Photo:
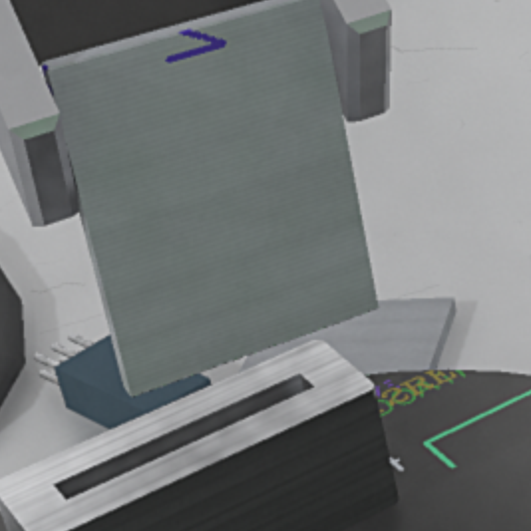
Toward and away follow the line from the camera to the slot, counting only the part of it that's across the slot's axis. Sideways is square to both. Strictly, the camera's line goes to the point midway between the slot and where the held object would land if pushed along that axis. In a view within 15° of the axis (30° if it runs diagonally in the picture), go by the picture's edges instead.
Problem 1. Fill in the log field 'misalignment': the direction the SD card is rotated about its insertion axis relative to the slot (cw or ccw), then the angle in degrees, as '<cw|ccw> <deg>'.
cw 4.4

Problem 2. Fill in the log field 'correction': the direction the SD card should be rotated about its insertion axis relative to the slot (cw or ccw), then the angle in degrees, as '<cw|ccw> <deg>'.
ccw 4.4

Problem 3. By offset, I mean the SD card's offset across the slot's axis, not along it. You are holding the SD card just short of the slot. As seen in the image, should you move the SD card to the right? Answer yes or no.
No

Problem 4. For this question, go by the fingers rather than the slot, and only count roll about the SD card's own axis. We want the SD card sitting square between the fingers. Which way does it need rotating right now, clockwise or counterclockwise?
It needs rotating clockwise, by 3.9°.

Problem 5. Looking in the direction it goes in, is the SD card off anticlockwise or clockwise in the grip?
anticlockwise

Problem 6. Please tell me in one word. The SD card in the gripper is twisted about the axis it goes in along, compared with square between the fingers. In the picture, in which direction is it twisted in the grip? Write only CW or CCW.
CCW

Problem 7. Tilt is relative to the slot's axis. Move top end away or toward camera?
toward
